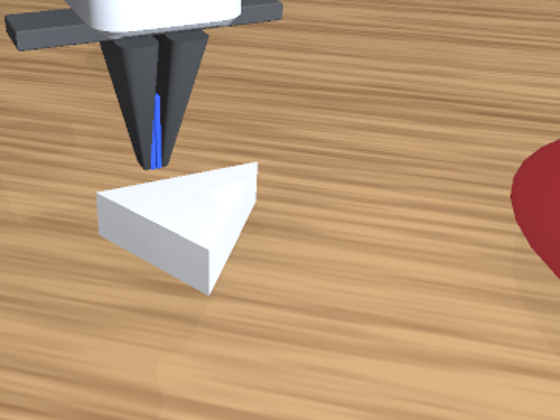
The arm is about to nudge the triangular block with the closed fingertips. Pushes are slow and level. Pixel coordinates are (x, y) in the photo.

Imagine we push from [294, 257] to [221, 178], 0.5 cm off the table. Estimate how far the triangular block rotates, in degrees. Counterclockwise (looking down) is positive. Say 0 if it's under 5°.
29
